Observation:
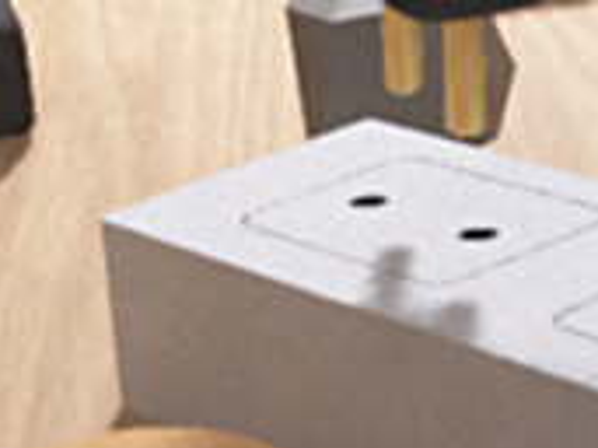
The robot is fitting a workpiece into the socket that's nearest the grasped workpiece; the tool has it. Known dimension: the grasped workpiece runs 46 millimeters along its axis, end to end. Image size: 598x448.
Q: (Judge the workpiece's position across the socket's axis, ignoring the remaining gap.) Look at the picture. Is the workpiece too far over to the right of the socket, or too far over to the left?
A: right

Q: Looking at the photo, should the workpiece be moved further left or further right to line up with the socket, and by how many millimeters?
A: Further left, 2 mm

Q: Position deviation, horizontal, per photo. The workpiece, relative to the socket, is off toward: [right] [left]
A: Right
